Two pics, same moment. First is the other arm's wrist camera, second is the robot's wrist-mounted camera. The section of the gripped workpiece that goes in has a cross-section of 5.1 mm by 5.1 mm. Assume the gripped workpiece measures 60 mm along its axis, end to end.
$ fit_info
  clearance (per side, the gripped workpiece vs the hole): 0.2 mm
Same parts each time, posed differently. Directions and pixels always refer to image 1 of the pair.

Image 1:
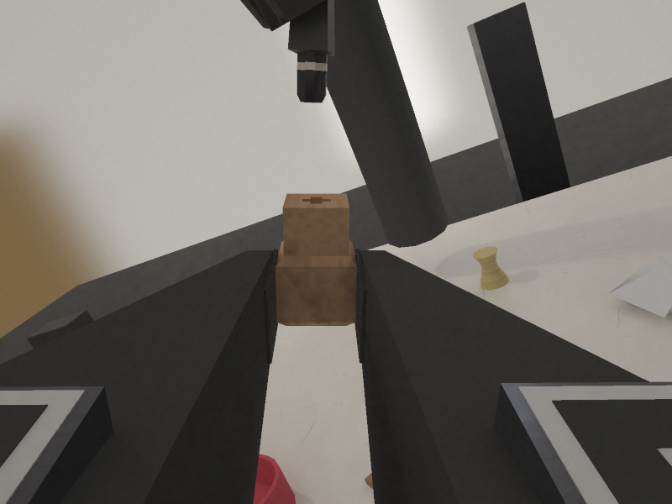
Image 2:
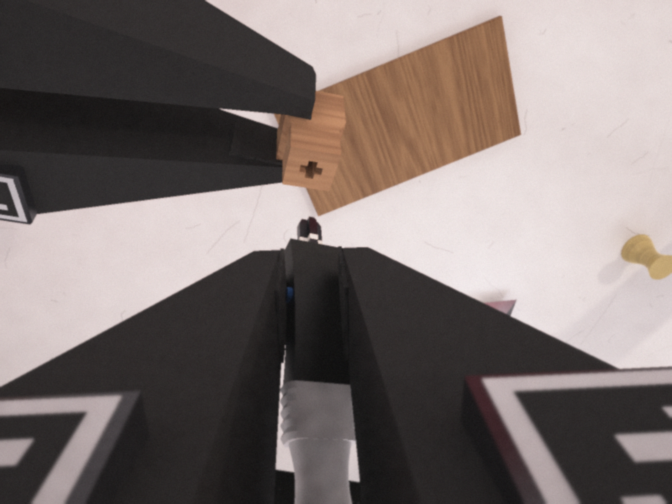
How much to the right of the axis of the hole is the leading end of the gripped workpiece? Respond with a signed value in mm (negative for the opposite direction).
-0.9
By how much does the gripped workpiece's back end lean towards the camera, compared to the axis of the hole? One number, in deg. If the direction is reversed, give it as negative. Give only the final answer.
-2
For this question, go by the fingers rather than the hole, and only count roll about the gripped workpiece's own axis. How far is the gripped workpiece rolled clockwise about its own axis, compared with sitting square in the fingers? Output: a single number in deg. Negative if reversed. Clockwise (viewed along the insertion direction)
21

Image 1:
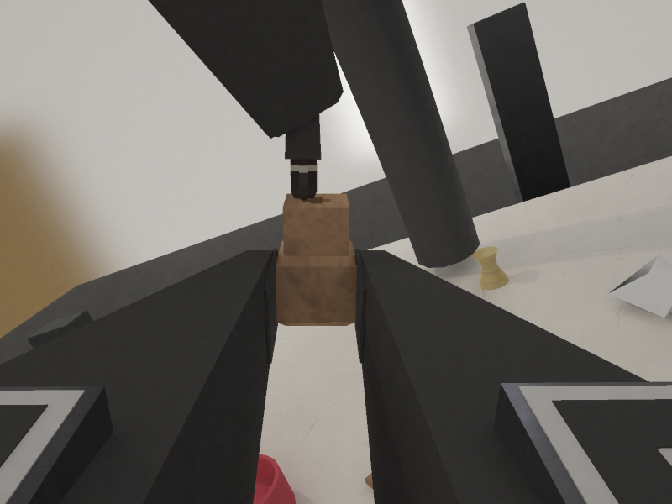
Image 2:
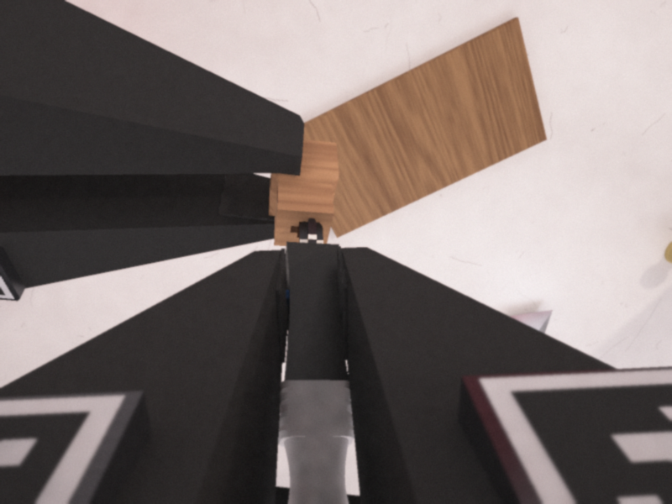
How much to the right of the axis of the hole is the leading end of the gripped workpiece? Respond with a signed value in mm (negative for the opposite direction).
-2.4
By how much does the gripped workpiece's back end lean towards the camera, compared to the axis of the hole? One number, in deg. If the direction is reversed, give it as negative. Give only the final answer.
0
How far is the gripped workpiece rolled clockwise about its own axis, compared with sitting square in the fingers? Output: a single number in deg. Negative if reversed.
7

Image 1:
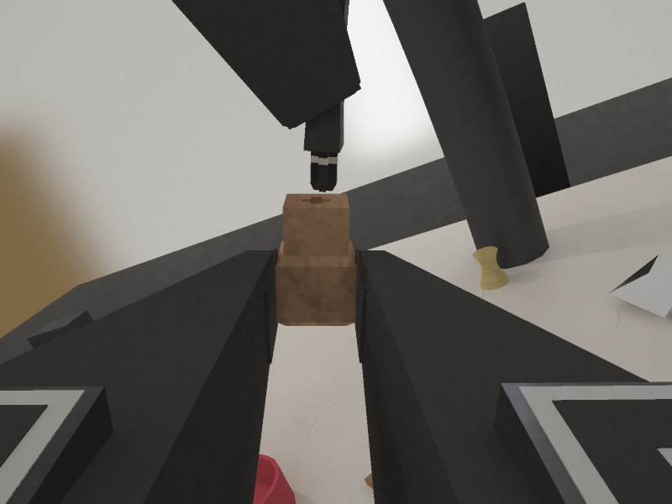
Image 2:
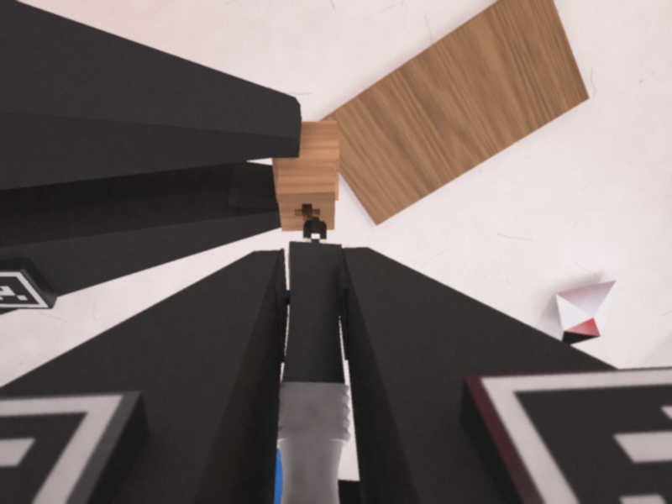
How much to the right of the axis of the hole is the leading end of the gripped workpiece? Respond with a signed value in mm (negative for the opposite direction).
1.3
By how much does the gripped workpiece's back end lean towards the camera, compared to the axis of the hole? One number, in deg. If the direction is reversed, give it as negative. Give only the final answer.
2
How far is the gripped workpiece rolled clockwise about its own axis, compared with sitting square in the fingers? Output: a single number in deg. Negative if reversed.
6
